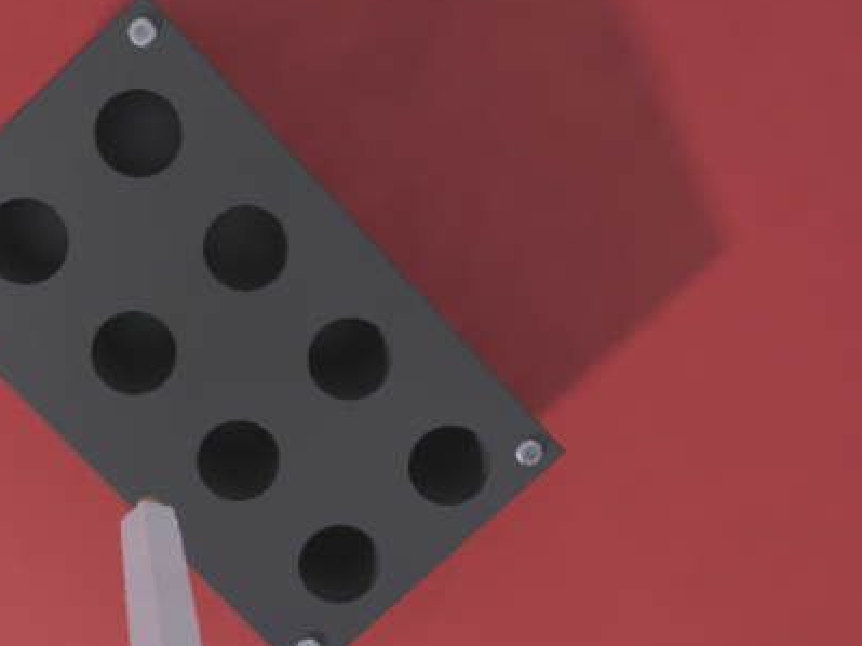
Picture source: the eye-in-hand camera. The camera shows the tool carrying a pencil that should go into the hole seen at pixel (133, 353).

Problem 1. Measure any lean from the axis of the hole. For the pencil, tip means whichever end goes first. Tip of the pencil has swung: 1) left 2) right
1

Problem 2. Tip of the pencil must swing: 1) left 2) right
2

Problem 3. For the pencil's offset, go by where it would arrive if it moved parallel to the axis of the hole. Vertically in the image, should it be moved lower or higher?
Higher

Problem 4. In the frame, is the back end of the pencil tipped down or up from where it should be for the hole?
down

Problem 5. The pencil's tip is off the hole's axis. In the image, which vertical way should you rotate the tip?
Down

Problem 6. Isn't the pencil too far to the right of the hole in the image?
Yes
